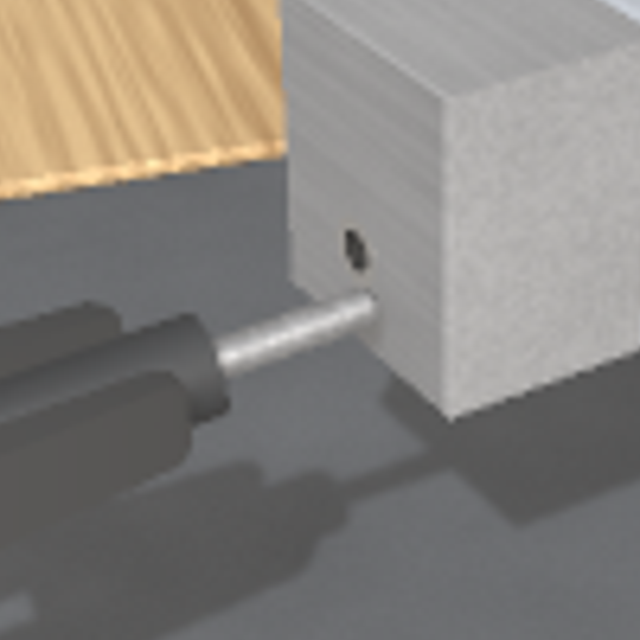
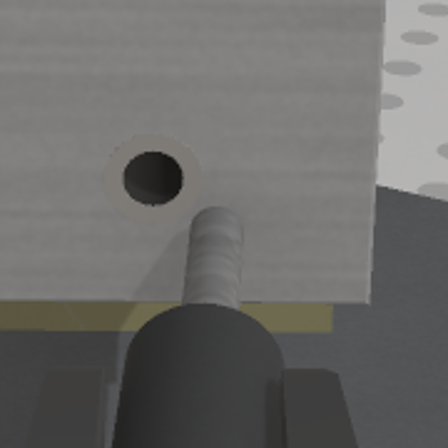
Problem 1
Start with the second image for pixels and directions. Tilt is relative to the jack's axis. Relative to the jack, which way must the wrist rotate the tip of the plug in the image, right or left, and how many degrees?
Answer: Left, 4.1 degrees

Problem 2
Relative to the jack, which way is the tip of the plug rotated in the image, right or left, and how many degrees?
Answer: Right, 4.1 degrees

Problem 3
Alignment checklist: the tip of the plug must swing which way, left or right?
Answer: left

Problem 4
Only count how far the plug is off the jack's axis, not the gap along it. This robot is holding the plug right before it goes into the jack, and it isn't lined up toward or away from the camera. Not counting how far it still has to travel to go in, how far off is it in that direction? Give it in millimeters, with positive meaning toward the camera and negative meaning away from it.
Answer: -3 mm

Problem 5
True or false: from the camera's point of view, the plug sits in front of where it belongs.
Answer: False

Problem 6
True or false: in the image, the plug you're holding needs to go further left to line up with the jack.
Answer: True

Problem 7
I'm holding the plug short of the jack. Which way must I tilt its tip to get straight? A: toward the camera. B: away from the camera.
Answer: B

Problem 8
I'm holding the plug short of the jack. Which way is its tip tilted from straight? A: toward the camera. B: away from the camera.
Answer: A

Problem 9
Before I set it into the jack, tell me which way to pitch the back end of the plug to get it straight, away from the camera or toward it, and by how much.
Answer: Toward the camera by 4.3°
